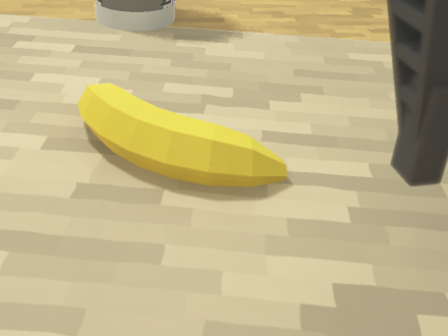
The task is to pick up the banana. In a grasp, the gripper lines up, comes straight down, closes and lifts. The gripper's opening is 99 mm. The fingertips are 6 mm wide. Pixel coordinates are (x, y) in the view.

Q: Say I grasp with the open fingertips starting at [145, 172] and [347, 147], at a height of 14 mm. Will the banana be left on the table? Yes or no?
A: Yes
